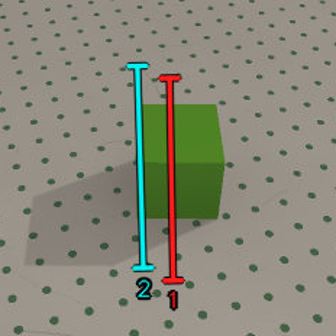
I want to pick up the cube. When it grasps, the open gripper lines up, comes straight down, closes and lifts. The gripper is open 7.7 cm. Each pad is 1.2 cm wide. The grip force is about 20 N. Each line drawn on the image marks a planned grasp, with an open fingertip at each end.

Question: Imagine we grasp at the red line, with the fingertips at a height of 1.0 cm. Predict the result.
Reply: It's held firmly, and lifts cleanly.
